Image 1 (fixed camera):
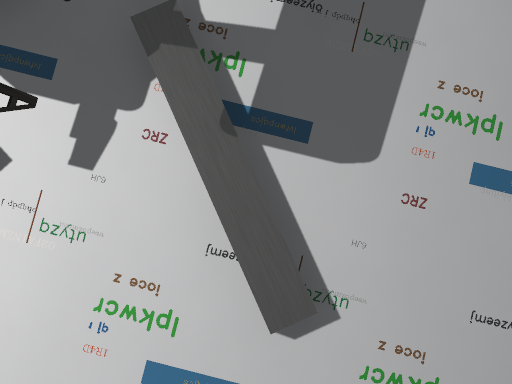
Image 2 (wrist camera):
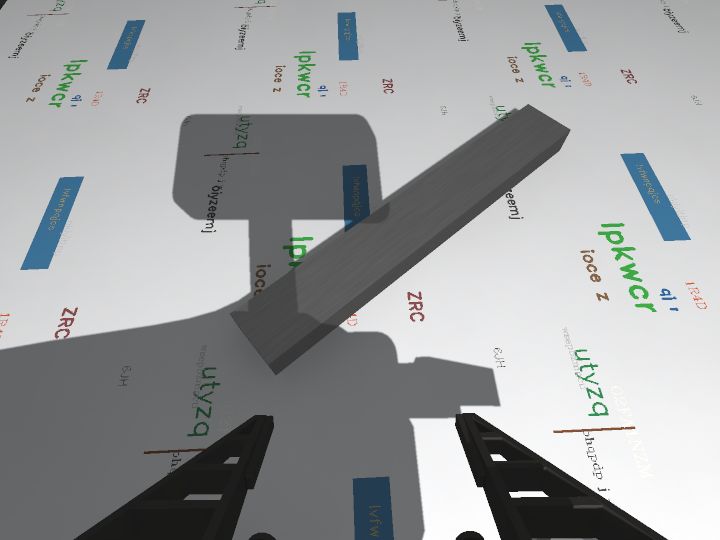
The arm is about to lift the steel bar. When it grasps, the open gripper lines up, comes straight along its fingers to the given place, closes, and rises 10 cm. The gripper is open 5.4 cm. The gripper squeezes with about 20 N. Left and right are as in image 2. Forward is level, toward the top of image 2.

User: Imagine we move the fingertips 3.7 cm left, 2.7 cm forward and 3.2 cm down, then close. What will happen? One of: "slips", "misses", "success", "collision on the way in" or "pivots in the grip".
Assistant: slips

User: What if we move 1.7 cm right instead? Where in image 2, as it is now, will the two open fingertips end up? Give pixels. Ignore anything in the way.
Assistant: (331, 420) and (512, 419)

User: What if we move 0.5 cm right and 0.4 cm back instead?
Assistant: (289, 436) and (473, 434)

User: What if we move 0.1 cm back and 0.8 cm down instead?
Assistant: (277, 429) and (449, 428)

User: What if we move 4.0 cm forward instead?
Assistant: (286, 299) and (441, 297)

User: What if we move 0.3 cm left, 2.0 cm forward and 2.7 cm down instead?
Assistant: (285, 379) and (428, 378)

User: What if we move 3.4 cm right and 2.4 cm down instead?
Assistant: (383, 433) and (539, 432)
